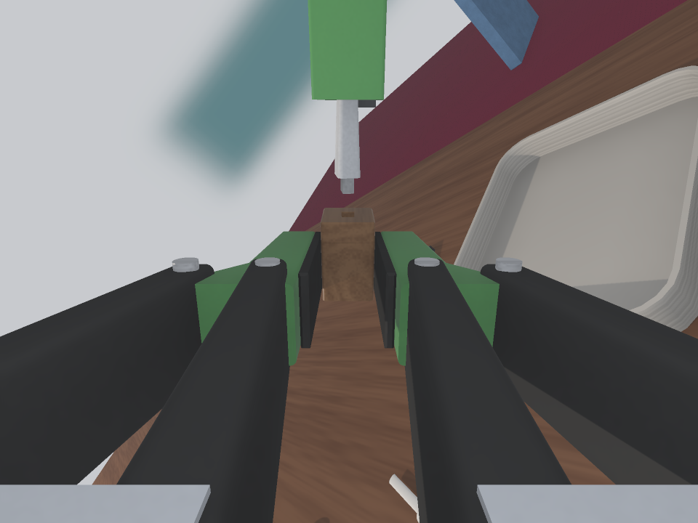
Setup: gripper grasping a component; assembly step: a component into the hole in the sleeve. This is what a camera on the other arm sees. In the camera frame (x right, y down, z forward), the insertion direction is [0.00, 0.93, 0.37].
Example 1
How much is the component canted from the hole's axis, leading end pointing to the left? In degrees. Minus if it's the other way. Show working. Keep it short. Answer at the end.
Leading end at (347, 192)
20 mm back along its center line: (347, 117)
If it were straight, that would be at (347, 117)
The difference has a component of 0.0 px to the left
At about 3.75 px/mm, that's 0.0 / 3.75 = 0.0 mm
Its back end leans asin(0.0 / 20) = 0° that way
=> 0
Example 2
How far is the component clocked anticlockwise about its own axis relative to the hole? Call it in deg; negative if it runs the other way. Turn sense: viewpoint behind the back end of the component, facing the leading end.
+8
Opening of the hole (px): (347, 214)
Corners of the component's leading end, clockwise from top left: (340, 190), (351, 190), (353, 193), (342, 194)
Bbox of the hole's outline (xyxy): [341, 211, 354, 217]
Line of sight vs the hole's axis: 75 degrees
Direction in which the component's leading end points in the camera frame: [0.00, 0.93, 0.37]
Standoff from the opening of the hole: 6.6 mm
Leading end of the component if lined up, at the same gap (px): (347, 192)
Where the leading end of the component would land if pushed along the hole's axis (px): (347, 214)
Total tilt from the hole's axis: 0 degrees
